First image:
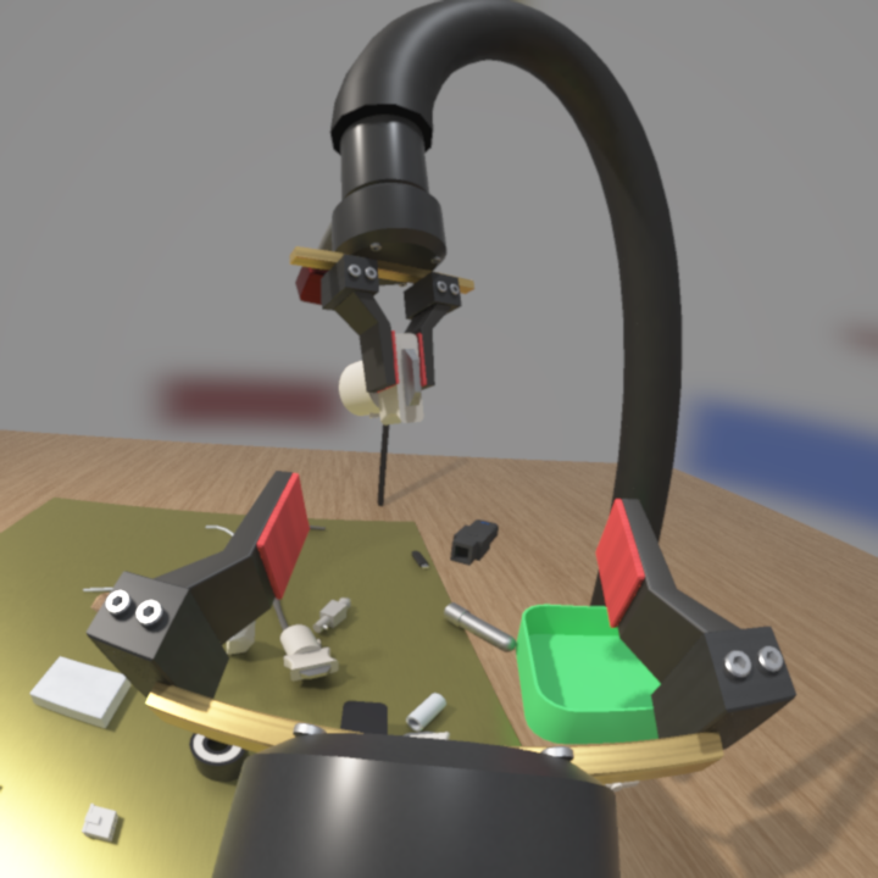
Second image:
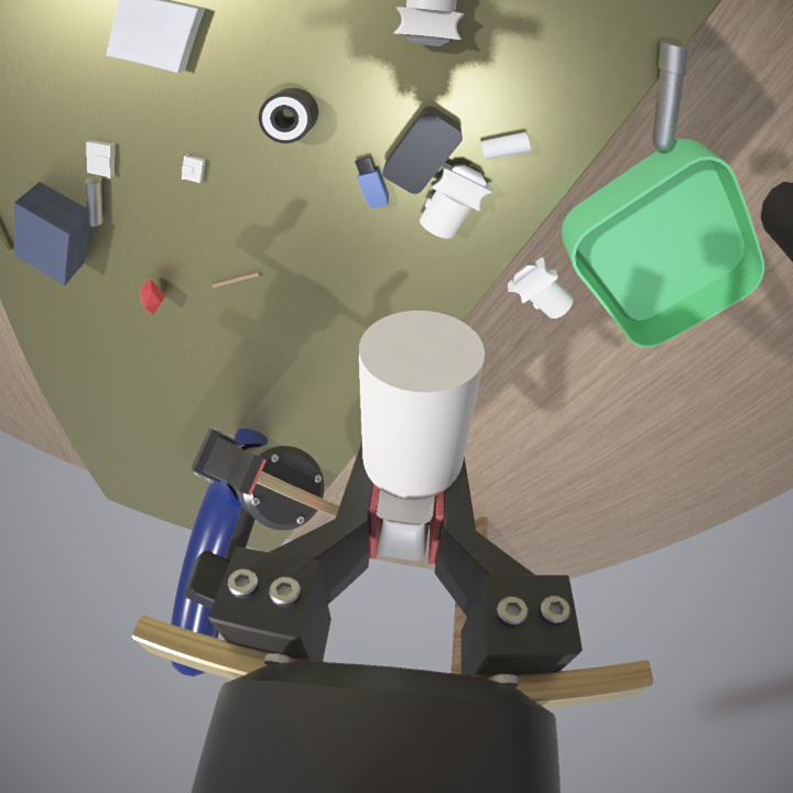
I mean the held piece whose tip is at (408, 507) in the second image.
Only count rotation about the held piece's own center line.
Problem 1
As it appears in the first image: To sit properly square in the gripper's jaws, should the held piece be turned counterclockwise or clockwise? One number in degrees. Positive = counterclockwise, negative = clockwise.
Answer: -4
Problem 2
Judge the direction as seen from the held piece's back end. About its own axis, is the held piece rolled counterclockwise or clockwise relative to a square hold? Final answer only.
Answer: Clockwise
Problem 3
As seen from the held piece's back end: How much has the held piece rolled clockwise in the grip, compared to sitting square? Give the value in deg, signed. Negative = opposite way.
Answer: 4
